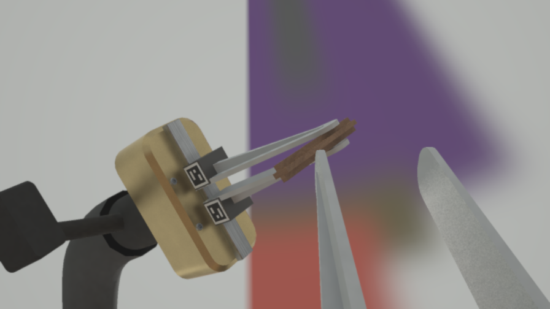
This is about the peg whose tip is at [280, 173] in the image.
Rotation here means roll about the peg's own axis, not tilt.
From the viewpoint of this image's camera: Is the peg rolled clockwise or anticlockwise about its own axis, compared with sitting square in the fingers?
anticlockwise
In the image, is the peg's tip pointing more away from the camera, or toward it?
toward
